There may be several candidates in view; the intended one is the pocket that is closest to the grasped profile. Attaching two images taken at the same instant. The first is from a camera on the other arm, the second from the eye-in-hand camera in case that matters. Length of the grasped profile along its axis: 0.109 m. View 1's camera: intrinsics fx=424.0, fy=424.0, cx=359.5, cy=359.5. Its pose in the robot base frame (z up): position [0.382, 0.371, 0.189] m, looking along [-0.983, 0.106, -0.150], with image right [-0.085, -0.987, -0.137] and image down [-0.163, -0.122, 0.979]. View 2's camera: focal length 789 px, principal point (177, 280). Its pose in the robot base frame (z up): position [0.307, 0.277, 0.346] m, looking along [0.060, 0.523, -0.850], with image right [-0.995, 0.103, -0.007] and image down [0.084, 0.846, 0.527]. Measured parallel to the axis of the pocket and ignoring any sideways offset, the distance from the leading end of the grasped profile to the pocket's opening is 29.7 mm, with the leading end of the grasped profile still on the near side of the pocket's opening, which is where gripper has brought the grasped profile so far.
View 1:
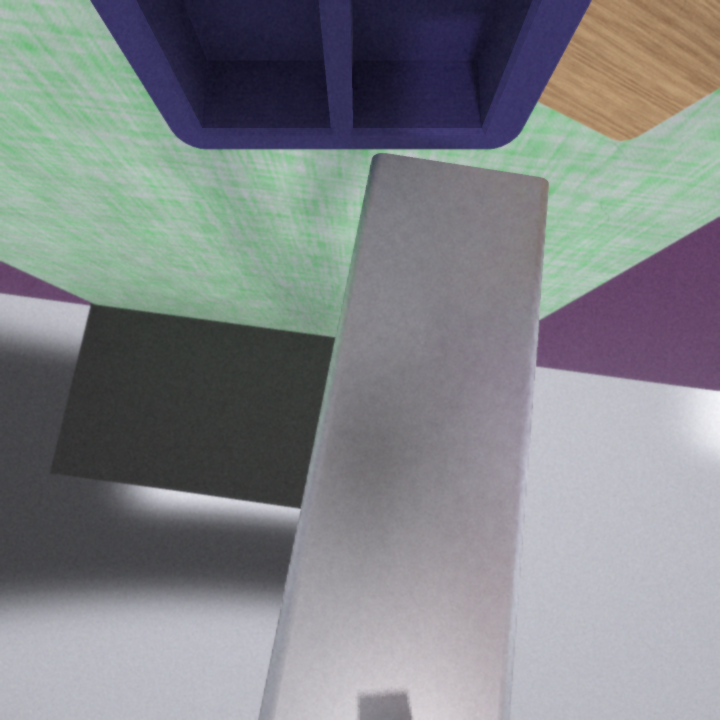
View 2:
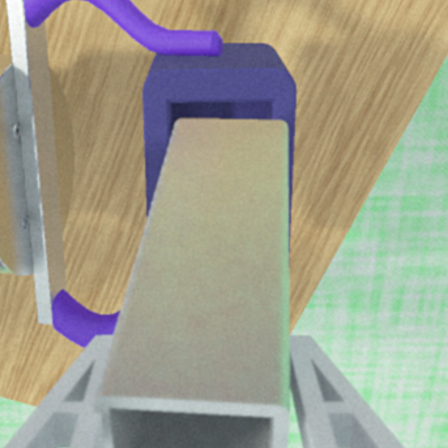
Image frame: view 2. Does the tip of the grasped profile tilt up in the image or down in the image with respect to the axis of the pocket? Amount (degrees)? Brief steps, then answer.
Tip at (230, 170)
50 mm back along its center line: (217, 269)
If it were straight, that would be at (238, 234)
The difference has a component of 37.2 px down in the image
At about 4.21 px/mm, that's 37.2 / 4.21 = 8.8 mm
Its tail end leans asin(8.8 / 50) = 10° that way, so its tip points up in the image
So: up, 10°

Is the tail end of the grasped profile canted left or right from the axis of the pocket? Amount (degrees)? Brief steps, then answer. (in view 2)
Tip at (230, 170)
50 mm back along its center line: (217, 269)
If it were straight, that would be at (238, 234)
The difference has a component of 19.3 px left
At about 4.56 px/mm, that's 19.3 / 4.56 = 4.2 mm
Its tail end leans asin(4.2 / 50) = 5° that way, so its tip points right
So: left, 5°

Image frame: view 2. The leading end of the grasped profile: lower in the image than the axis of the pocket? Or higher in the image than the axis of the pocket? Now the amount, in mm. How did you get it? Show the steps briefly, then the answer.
Tip at (230, 170), pocket at (221, 152)
Gap along the axis ≈ 29.7 mm
Pushed straight in, it lands at (227, 144)
Its miss has a component of 8.6 px up in the image
Scale that way ≈ 3.16 px/mm
Offset = 8.6 / 3.16 = 2.7 mm
So: higher, 2.7 mm

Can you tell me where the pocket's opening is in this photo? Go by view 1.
(427, 79)

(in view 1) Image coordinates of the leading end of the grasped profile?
(443, 218)

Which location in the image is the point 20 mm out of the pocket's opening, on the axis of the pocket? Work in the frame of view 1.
(430, 167)

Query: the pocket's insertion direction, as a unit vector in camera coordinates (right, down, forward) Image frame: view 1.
[0.00, -0.99, 0.17]

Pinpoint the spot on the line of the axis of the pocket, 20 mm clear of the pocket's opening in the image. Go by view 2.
(222, 170)

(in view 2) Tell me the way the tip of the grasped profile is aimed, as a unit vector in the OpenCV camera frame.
[0.11, -0.56, 0.82]

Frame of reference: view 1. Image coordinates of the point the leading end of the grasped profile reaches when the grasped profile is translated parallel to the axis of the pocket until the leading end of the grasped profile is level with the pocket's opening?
(439, 86)

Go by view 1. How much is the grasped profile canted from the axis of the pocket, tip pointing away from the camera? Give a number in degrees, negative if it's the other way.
+7

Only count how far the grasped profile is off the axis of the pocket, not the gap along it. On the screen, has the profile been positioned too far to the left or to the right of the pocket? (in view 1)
It has been positioned too far to the right.
